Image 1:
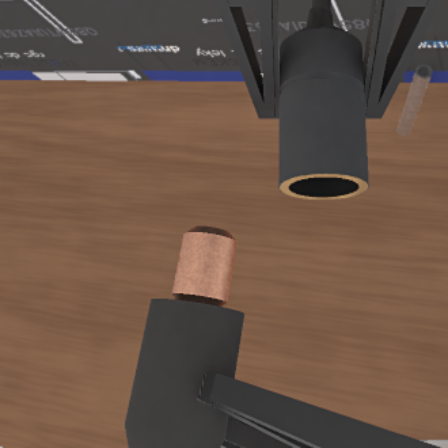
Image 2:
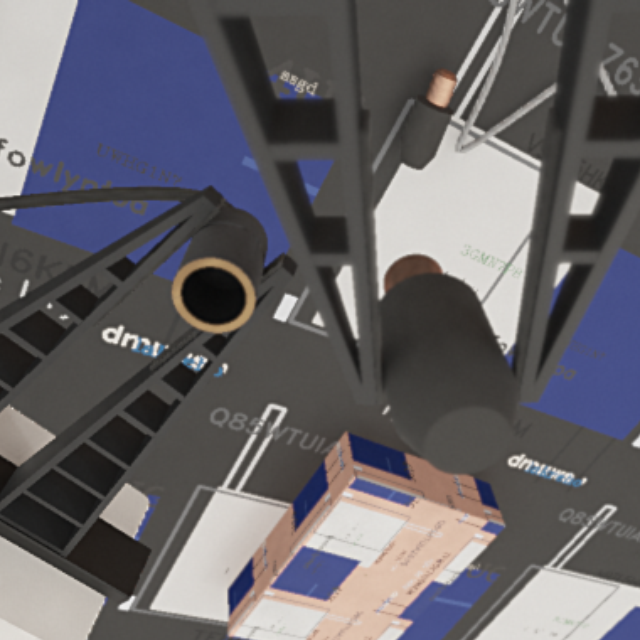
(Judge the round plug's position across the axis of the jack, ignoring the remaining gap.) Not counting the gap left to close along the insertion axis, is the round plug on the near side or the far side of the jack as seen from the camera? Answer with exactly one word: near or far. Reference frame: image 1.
far

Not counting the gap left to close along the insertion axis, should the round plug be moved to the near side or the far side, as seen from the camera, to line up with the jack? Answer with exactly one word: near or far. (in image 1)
near

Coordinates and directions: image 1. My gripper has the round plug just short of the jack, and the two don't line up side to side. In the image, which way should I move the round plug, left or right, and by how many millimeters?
Right, 18.6 mm

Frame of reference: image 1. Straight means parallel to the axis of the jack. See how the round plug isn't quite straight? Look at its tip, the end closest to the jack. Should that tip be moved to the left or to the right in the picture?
Left

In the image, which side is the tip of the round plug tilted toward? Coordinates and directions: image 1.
Right

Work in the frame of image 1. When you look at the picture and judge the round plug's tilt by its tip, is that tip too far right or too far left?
The tip is too far right.
